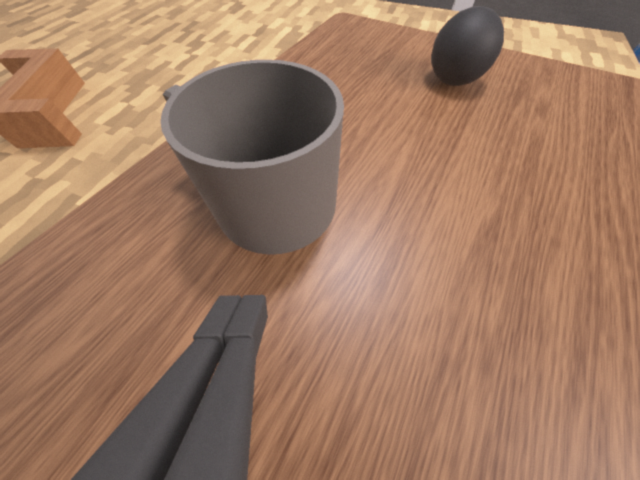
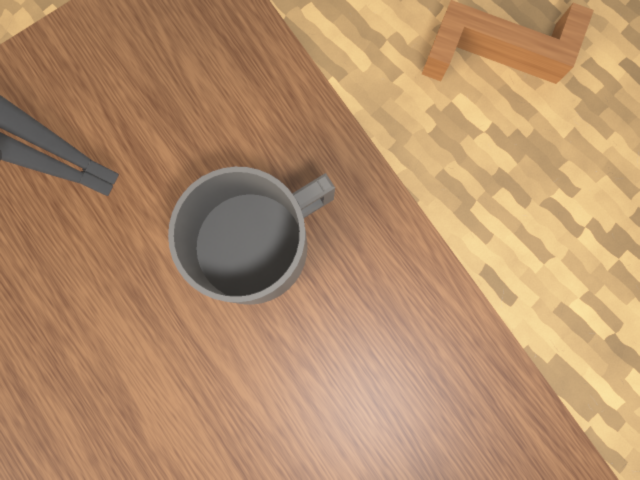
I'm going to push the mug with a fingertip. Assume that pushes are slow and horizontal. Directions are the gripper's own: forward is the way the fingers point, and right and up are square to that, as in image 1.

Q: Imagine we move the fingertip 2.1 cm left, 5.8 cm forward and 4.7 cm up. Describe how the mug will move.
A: It slides, and turns clockwise by about 10° (seen from above).
